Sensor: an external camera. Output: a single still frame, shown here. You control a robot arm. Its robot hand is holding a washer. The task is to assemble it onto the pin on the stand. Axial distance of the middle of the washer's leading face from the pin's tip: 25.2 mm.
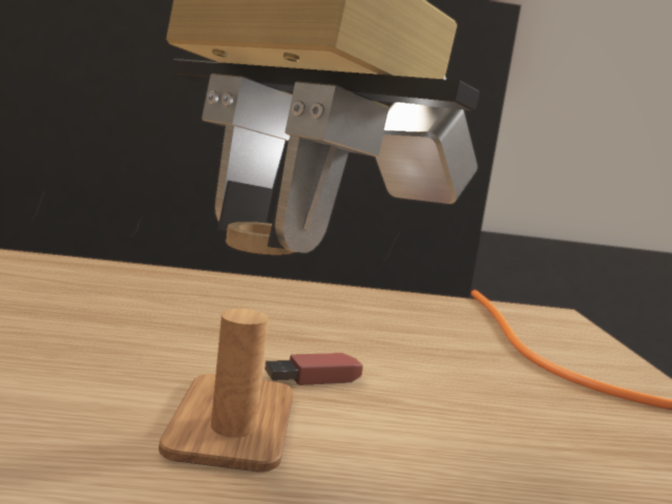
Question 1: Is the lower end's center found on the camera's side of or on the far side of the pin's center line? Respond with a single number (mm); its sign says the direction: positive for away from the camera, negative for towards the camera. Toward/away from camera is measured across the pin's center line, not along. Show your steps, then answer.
Lower end at (261, 245), pin at (245, 316)
Gap along the axis ≈ 25.2 mm
Pushed straight on, it lands at (254, 314)
Its miss has a component of 2.8 px away from the camera
Scale that way ≈ 0.89 px/mm
Offset = 2.8 / 0.89 = 3.1 mm
So: 3.1

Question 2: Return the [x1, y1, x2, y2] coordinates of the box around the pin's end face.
[221, 308, 268, 324]

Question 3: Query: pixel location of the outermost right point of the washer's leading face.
(296, 249)

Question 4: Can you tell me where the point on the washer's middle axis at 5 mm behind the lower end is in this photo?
(263, 232)

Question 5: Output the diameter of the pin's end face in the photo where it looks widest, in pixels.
47 px

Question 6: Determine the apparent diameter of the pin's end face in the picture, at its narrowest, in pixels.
15 px

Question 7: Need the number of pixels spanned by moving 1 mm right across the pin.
2.8

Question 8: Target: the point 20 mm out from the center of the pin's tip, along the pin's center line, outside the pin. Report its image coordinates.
(250, 261)

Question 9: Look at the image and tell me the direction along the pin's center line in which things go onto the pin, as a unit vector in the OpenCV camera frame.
[-0.13, 0.97, 0.20]

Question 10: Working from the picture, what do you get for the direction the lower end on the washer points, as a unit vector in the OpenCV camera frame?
[-0.13, 0.97, 0.20]

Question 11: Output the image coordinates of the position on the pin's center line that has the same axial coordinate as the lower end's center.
(252, 246)

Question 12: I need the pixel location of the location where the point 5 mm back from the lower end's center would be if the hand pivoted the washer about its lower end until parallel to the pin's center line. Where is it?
(263, 232)
